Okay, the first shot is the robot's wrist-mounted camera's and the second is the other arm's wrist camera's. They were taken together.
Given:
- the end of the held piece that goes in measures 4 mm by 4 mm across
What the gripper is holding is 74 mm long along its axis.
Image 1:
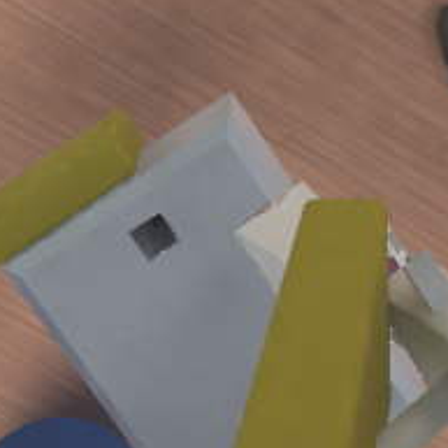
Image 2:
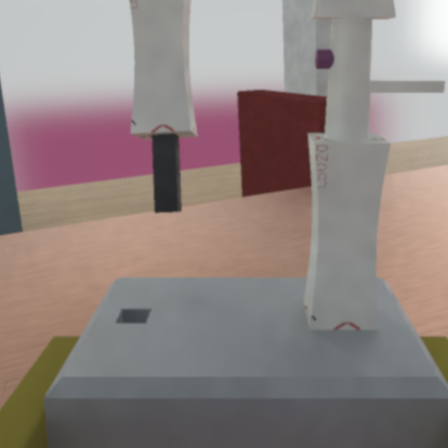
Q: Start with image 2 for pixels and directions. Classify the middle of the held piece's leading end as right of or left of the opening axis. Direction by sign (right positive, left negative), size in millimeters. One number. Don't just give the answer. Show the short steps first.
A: Tip at (168, 212), opening at (133, 315)
Gap along the axis ≈ 11.9 mm
Pushed straight in, it lands at (170, 277)
Its miss has a component of 38.9 px right
Scale that way ≈ 6.3 px/mm
Offset = 38.9 / 6.3 = 6.2 mm
Answer: 6.2

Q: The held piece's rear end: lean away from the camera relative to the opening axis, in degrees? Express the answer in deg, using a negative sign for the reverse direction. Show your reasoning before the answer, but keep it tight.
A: If it were straight, the held piece would be seen about 73° from end-on
It's seen about 89° from end-on
Its rear end leans 89 - 73 = 16° away from the camera, so its tip points towards the camera
Answer: 16

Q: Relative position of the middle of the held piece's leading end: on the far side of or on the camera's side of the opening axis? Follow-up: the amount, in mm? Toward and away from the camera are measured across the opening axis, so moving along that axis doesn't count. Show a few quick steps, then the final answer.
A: Image 2: tip at (168, 212), opening at (133, 315)
Image 1: tip at (265, 226), opening at (153, 237)
Let g be the gap along the axis, d the offset away from image 2's camera, and s the offset to the right in image 2
s ≈ 6.2 mm
In image 2 it looks 16.3 mm out along the axis: 0.89 g + 0.45 d - 0.02 s = 16.3
In image 1 it looks -2.8 mm out along the axis: 0.33 g - 0.78 d + 0.54 s = -2.8
Solving: g = 11.9 mm, d = 12.9 mm
Answer: far side, 12.9 mm
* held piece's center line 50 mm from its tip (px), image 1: (408, 312)
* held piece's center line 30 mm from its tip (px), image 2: (162, 37)
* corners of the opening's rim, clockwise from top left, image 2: (121, 308), (151, 308), (145, 322), (114, 322)
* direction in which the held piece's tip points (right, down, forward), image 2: [0.04, 1.00, -0.03]
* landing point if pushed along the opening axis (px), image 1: (263, 195)
